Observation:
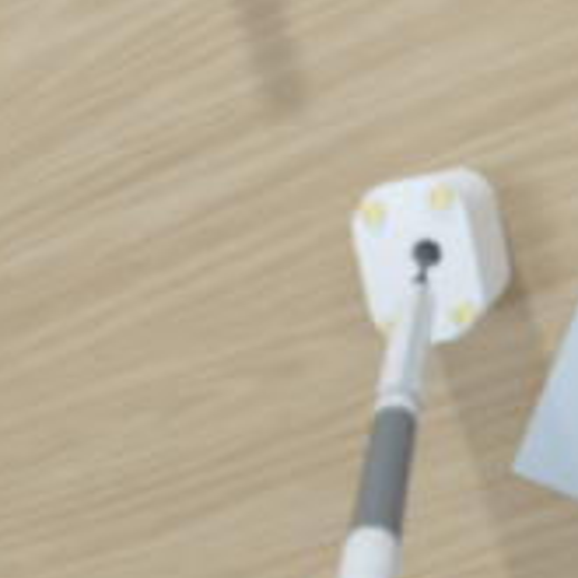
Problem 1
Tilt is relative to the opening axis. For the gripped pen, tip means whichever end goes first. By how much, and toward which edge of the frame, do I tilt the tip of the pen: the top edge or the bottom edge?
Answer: 16° toward the bottom edge
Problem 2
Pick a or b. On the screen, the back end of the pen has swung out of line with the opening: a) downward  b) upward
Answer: a
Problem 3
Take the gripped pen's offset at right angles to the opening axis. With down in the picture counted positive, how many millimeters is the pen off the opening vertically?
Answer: -3 mm
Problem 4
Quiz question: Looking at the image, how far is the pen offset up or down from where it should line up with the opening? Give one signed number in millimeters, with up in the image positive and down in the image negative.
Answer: +3 mm
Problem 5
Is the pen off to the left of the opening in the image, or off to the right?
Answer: It's off to the right.
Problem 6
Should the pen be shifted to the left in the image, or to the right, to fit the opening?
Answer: It should be shifted to the left.
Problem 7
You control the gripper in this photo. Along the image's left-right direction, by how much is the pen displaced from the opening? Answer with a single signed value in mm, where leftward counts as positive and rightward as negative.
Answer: -8 mm
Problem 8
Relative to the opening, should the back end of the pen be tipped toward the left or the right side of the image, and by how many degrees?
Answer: Toward the left side, 6 degrees
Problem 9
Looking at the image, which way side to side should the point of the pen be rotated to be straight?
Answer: Right
